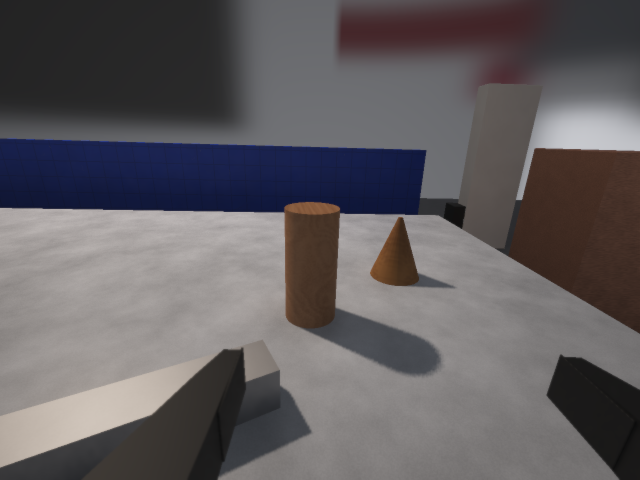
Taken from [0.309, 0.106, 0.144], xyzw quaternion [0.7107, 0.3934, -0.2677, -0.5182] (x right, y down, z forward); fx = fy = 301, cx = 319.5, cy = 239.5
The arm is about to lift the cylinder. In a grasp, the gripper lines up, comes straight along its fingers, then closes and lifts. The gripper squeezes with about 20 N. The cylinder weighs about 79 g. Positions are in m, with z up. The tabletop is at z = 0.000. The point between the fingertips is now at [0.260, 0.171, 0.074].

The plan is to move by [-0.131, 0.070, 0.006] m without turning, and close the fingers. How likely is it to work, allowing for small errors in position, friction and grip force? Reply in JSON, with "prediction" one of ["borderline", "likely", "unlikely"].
{"prediction": "borderline"}

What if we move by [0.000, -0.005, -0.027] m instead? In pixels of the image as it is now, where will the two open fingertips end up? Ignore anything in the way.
[235, 439] and [524, 445]

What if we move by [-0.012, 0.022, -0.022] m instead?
[288, 374] and [527, 379]

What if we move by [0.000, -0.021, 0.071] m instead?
[126, 125] and [602, 139]

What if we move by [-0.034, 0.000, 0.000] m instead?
[215, 317] and [457, 323]
